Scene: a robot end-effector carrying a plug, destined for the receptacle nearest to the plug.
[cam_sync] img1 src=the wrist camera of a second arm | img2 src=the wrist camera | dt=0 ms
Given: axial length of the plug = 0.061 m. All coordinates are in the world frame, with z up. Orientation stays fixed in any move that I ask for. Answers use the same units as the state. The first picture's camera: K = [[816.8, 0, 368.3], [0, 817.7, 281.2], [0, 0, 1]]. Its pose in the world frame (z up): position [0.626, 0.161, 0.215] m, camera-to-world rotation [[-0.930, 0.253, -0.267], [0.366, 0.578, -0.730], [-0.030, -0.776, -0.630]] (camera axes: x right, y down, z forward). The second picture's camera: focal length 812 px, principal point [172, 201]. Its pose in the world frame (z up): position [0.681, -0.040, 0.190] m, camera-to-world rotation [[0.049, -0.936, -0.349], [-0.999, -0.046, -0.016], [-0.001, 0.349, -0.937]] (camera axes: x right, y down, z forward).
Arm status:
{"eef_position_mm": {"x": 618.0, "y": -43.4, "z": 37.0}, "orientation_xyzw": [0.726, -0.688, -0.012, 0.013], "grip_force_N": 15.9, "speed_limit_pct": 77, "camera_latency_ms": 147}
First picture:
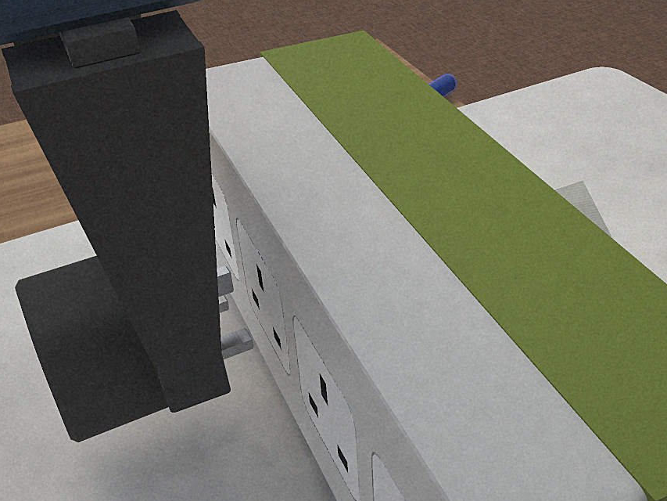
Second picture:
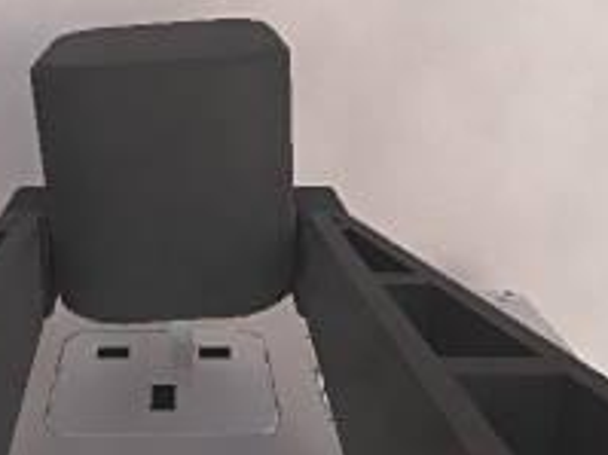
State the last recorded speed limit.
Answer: 77%
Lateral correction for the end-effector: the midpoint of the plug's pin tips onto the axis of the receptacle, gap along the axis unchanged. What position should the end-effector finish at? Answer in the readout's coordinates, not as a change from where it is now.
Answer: {"x": 617.8, "y": -39.2, "z": 37.0}
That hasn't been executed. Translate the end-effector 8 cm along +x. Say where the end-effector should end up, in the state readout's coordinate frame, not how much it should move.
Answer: {"x": 698.0, "y": -43.4, "z": 37.0}
